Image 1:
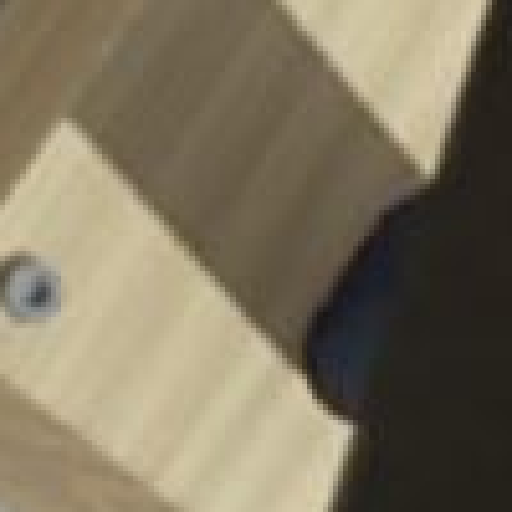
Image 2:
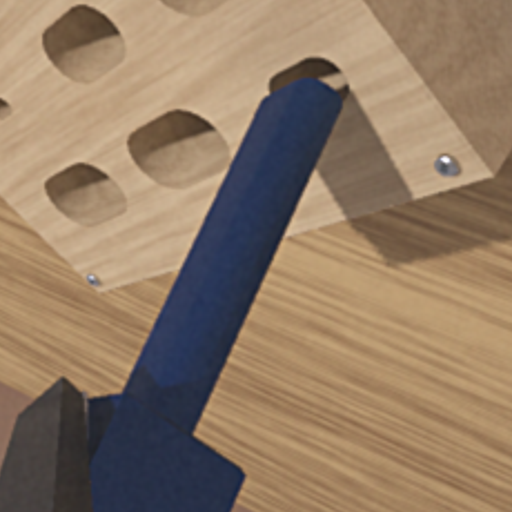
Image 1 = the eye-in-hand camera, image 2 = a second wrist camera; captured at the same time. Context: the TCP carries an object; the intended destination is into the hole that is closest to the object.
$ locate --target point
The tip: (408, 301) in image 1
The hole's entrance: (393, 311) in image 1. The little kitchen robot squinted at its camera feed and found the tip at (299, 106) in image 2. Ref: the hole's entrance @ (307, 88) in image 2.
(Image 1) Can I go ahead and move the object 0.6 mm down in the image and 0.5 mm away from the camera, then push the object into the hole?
No. Tilt the object's tail end 5° down in the image and 8° away from the camera, pivoting on its tip. Then make that move, and guide it straight in.
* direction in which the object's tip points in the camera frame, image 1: [-0.42, 0.18, 0.89]
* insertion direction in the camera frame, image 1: [-0.55, 0.10, 0.83]
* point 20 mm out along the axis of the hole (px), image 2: (248, 170)
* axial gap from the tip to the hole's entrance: 3.5 mm
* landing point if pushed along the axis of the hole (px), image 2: (310, 92)
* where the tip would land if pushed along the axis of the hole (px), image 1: (385, 304)
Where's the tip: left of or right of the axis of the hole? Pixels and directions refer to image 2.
right
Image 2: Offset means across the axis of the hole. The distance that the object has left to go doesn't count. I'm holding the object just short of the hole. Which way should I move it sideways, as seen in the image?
Left.
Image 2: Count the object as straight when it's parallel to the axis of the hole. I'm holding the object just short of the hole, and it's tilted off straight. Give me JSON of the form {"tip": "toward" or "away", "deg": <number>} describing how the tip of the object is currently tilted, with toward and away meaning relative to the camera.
{"tip": "toward", "deg": 2}
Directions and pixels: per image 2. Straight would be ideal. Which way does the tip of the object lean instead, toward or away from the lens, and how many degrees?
Toward the lens, 2°
